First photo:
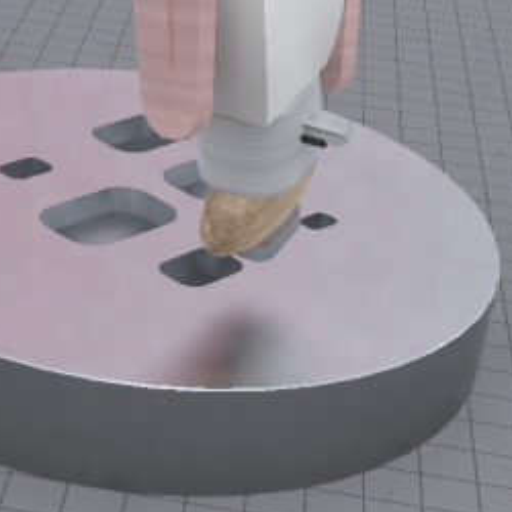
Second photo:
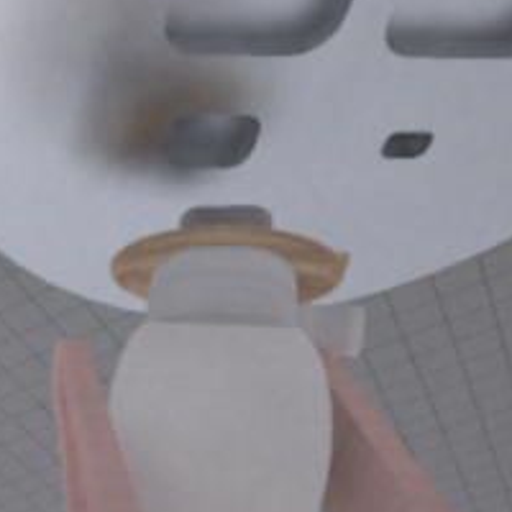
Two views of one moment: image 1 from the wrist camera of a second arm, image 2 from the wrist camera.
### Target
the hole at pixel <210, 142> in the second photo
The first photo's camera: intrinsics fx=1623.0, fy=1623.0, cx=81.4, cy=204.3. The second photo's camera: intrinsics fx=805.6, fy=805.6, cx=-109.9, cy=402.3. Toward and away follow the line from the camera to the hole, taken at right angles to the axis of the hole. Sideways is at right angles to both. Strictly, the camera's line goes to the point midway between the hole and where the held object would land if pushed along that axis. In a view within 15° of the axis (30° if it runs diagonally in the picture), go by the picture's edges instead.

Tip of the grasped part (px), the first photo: [263, 235]
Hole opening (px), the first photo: [201, 267]
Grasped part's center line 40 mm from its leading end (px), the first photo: [254, 40]
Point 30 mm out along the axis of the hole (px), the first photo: [222, 115]
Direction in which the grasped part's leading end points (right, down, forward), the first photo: [0.10, 0.80, 0.60]
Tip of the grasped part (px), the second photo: [224, 227]
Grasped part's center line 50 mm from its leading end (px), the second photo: [209, 458]
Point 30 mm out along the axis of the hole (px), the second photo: [255, 261]
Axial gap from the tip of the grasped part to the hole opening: 9.9 mm
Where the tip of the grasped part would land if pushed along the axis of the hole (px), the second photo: [211, 191]
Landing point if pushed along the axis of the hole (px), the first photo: [255, 284]
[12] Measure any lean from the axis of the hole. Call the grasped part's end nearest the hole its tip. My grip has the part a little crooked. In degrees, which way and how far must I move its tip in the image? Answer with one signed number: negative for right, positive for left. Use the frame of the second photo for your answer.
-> 13°
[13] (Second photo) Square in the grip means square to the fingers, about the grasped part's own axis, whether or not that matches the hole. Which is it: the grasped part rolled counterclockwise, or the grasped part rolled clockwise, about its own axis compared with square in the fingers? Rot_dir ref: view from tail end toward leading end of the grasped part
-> Counterclockwise
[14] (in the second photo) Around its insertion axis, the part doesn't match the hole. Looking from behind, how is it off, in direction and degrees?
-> Counter-clockwise by 13°
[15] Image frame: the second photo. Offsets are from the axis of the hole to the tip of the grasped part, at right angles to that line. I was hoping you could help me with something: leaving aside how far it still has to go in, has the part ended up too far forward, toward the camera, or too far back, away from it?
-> back
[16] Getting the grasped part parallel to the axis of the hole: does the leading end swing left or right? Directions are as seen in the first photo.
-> Left
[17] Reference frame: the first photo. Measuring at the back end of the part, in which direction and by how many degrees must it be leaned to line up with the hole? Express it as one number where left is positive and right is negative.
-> -9°
